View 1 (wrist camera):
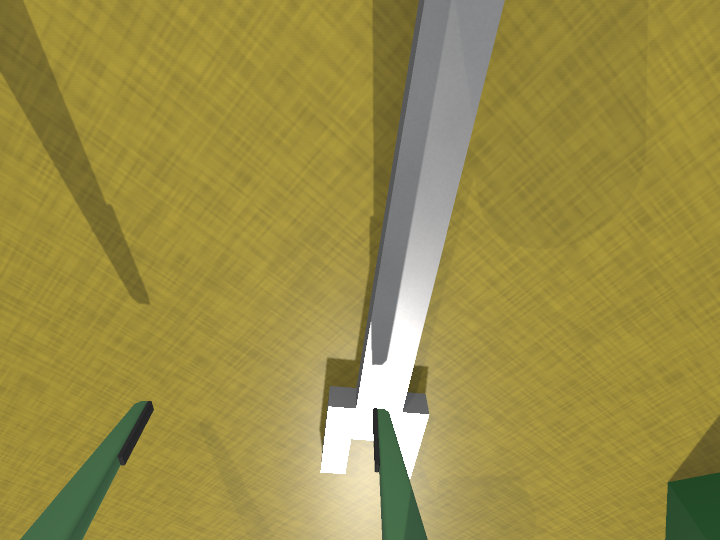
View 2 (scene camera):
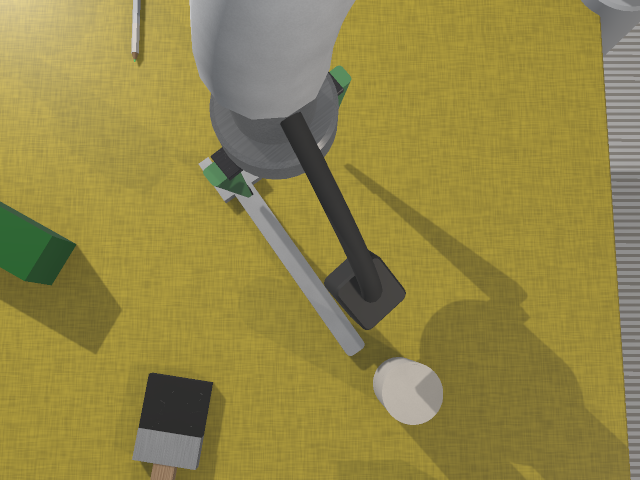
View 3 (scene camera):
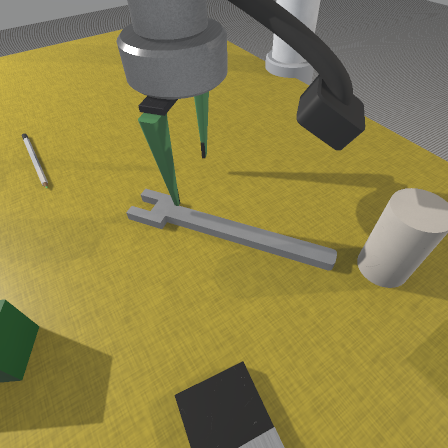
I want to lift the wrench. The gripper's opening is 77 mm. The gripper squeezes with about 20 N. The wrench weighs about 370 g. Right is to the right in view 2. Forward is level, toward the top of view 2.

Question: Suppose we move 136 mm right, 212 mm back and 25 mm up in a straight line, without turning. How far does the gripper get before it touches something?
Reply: About 193 mm
